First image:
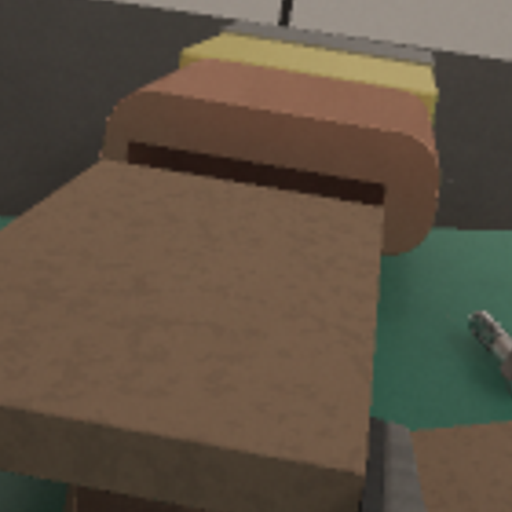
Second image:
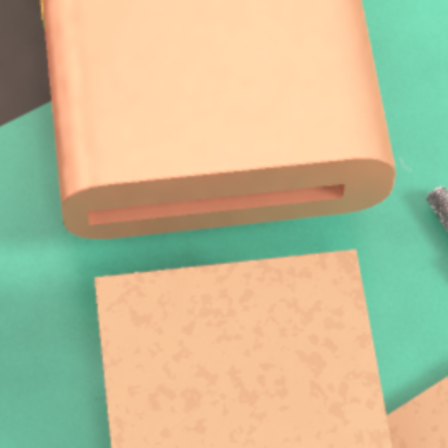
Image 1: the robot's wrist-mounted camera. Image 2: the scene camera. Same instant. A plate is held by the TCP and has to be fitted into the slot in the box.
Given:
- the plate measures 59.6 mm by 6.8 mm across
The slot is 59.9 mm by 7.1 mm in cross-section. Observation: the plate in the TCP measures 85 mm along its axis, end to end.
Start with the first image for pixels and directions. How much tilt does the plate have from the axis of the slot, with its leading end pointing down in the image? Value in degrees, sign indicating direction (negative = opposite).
-1
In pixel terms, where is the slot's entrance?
x=254, y=178
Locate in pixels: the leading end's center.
x=239, y=199
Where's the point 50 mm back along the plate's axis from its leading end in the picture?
x=171, y=303
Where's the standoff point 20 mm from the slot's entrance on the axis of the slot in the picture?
x=236, y=204
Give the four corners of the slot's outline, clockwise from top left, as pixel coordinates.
x=128, y=140, x=386, y=184, x=381, y=216, x=123, y=171
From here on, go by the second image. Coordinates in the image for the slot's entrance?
x=216, y=204
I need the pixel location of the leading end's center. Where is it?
x=225, y=269
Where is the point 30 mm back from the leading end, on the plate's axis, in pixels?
x=243, y=394
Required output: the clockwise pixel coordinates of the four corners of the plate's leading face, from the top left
x=94, y=277, x=355, y=249, x=353, y=261, x=95, y=289
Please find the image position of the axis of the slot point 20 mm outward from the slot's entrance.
x=227, y=283
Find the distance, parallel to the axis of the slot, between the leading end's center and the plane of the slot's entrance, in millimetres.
16.5 mm
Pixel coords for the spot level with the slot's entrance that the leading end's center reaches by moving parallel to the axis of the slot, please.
x=216, y=204
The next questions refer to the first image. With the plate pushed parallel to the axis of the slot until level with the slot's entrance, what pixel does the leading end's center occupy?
x=253, y=178
